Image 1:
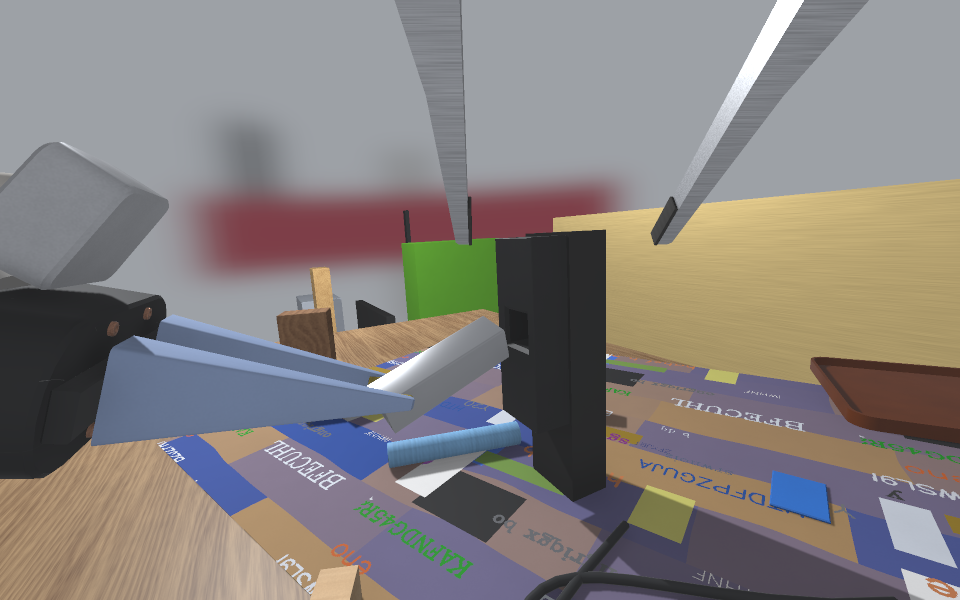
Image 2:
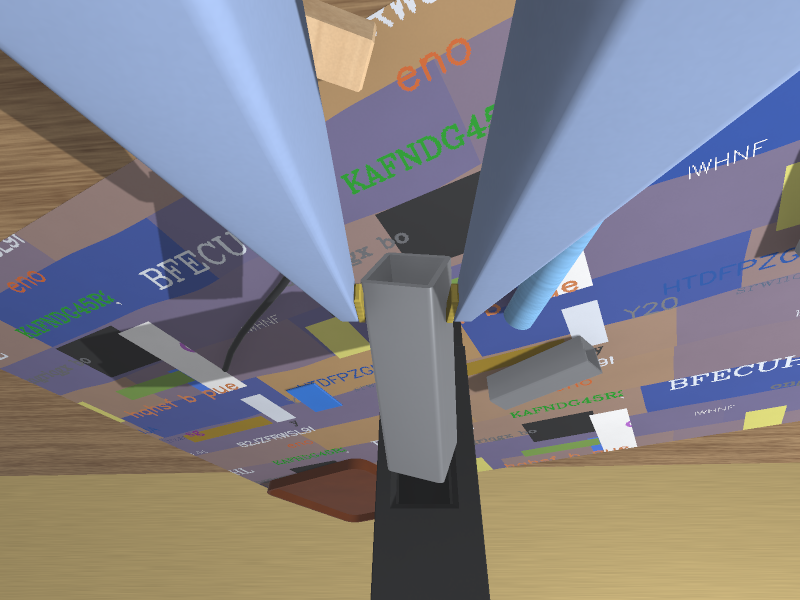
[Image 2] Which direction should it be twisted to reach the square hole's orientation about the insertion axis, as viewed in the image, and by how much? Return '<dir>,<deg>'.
counterclockwise,18

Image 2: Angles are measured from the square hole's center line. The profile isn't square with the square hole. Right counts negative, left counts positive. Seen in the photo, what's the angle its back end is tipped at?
3°

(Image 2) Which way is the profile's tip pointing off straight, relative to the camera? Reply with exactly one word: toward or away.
toward

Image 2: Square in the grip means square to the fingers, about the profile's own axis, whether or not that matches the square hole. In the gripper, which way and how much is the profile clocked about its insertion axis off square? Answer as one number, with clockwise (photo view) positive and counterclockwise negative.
20°

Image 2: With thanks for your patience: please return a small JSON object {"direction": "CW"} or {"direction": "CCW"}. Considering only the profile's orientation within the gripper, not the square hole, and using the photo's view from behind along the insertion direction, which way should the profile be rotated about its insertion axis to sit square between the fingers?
{"direction": "CCW"}

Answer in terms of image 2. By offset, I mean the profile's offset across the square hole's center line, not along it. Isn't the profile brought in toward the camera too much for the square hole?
No

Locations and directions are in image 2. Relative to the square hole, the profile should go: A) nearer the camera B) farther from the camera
A

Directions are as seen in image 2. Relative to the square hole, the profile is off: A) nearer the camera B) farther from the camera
B
